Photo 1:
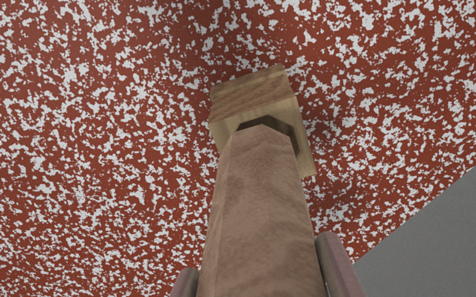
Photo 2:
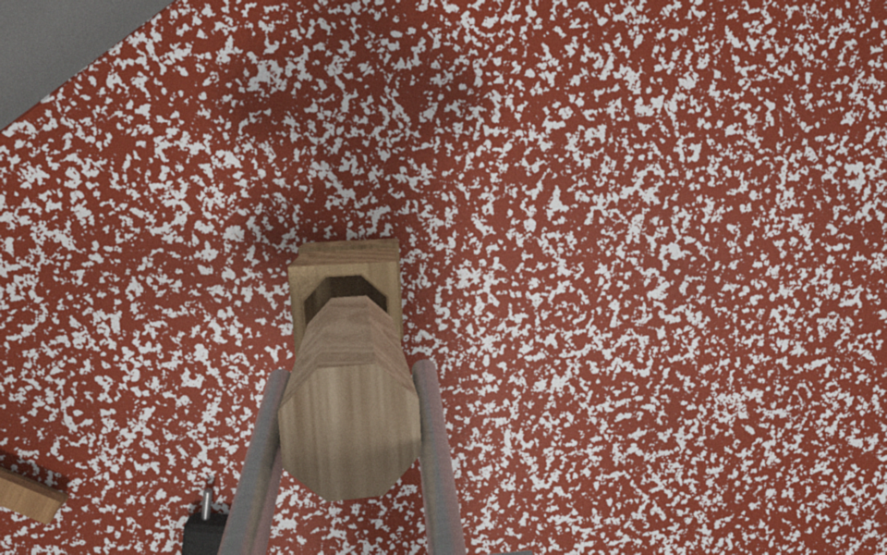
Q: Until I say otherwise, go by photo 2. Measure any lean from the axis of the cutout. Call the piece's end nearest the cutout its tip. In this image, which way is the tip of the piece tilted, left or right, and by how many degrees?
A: Left, 3 degrees

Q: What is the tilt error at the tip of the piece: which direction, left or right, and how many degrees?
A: Left, 3°

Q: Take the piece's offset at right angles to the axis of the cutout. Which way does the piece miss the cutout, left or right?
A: right

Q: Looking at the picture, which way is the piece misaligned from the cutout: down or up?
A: Down

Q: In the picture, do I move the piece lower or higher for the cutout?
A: Move it higher in the picture.

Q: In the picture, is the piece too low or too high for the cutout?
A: It's too low in the picture.

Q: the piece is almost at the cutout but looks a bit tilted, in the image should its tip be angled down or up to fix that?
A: its tip should be angled up.

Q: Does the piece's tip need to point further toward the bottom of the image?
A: No

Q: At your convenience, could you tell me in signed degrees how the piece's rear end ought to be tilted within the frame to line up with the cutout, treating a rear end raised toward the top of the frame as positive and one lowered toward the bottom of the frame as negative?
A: -2°
